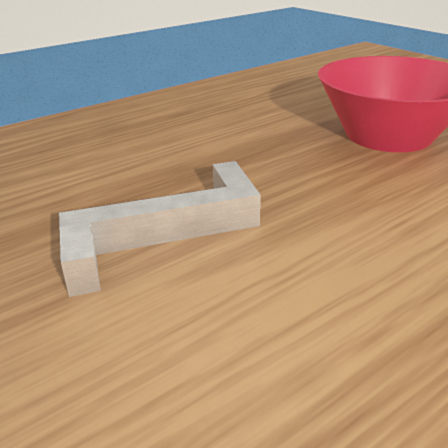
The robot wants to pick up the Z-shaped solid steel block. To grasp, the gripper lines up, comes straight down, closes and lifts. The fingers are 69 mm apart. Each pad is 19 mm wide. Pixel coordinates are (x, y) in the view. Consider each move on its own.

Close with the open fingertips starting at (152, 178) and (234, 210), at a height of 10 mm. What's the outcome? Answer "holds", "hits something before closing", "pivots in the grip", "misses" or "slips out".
hits something before closing

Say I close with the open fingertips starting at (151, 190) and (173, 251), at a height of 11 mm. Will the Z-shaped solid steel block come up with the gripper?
Yes.

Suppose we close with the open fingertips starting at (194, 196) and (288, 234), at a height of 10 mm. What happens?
It's held firmly, and lifts cleanly.

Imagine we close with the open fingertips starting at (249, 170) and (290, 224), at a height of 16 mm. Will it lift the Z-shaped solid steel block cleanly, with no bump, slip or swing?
No.

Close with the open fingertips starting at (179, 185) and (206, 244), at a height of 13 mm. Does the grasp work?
Yes.

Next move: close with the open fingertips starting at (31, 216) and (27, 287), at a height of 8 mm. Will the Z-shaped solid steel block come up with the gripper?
No.

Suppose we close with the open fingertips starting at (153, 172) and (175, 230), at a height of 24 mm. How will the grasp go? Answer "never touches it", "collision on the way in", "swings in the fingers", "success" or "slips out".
never touches it

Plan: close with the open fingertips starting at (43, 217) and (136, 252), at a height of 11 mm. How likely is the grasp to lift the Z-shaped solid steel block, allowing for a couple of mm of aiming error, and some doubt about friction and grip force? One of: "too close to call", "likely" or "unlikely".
likely
